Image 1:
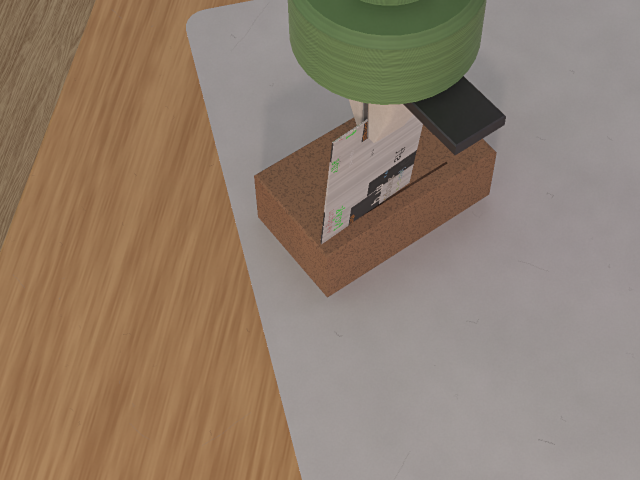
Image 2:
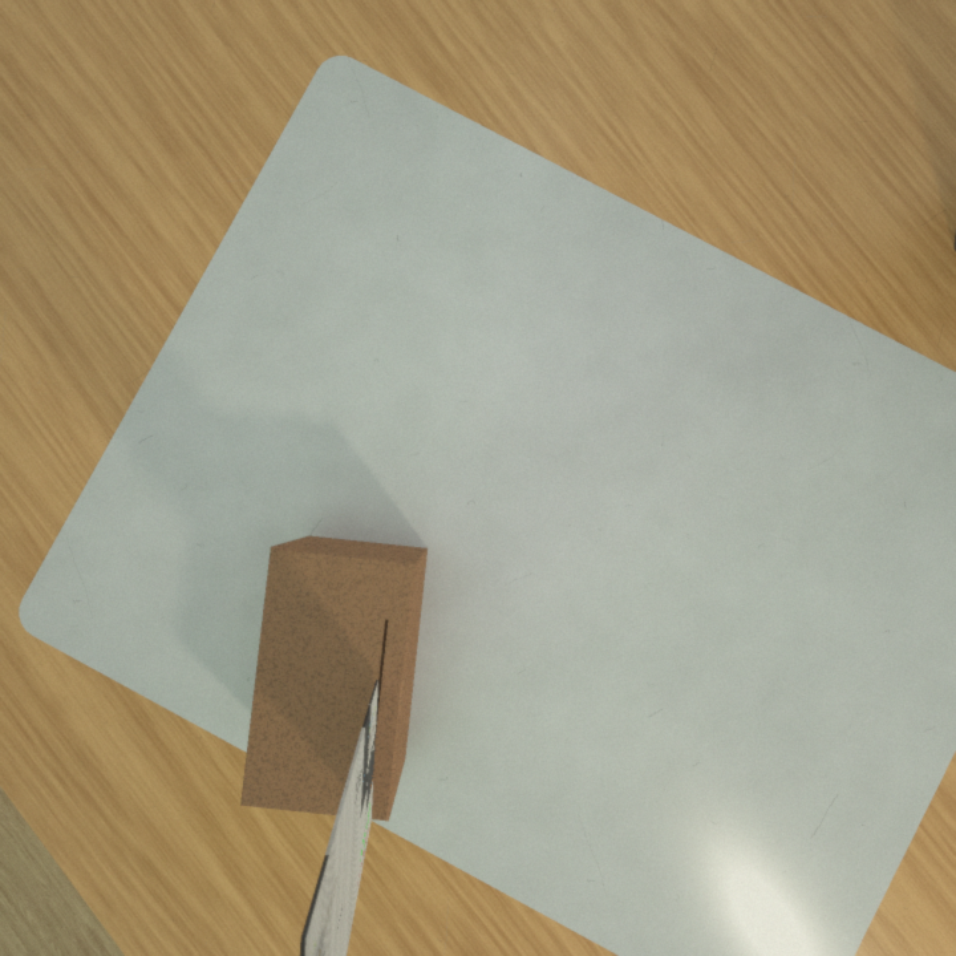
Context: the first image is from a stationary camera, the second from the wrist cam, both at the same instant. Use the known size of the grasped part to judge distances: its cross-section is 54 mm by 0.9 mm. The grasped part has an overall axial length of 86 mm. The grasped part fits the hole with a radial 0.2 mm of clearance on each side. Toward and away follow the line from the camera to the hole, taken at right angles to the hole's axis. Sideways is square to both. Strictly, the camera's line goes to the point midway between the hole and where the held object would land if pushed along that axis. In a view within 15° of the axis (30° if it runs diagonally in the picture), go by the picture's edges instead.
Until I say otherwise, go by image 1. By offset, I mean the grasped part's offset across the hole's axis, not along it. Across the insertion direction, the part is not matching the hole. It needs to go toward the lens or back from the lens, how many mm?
Back from the lens, 15 mm.
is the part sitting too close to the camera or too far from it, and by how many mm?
too close to the camera, 15 mm
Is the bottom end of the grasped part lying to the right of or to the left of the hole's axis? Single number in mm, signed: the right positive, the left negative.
-17
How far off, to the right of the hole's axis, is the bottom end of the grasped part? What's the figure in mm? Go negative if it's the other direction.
-17
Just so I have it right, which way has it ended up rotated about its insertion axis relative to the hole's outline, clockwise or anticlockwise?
Anticlockwise
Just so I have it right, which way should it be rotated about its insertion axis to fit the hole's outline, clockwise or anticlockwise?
Clockwise
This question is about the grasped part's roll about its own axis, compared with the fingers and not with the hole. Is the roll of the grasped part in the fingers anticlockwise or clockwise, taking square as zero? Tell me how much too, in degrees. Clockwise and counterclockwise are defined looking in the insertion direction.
3 degrees anticlockwise
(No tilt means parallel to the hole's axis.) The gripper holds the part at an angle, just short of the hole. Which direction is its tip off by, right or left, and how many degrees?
Left, 4 degrees
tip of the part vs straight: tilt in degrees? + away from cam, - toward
+5°
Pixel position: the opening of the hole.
[402, 189]
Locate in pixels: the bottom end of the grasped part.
[365, 212]
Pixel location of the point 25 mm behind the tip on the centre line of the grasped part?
[370, 185]
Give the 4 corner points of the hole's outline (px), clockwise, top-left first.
[358, 216], [444, 162], [446, 164], [359, 217]
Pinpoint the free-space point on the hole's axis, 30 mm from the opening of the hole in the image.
[405, 151]
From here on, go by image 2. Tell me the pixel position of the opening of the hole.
[379, 688]
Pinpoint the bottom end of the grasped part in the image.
[373, 749]
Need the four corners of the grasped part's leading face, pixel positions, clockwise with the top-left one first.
[375, 683], [378, 683], [371, 815], [369, 816]
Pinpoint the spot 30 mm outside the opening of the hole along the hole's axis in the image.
[355, 737]
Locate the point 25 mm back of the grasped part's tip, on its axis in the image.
[361, 802]
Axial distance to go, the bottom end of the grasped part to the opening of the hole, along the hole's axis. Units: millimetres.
2 mm
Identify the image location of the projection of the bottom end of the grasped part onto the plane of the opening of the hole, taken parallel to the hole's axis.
[374, 746]
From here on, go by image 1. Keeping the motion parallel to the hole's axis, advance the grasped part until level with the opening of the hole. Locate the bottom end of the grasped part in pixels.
[365, 214]
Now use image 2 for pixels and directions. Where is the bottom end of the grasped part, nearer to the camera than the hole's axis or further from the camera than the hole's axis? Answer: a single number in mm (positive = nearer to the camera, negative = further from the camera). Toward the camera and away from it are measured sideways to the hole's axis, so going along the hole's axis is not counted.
-22
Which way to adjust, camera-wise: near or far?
Near.
